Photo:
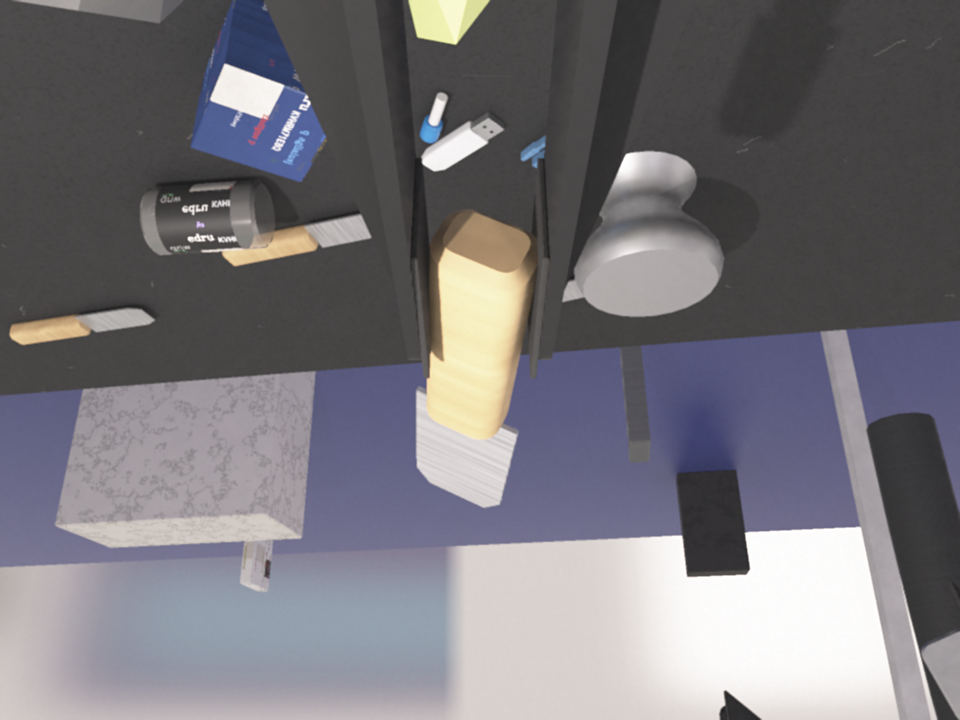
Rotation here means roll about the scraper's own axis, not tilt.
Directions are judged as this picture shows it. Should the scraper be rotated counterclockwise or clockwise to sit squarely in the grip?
Counterclockwise
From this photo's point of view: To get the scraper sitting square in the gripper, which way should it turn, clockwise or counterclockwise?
Counterclockwise
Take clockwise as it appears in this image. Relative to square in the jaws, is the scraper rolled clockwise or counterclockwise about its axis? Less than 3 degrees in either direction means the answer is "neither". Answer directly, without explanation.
Clockwise
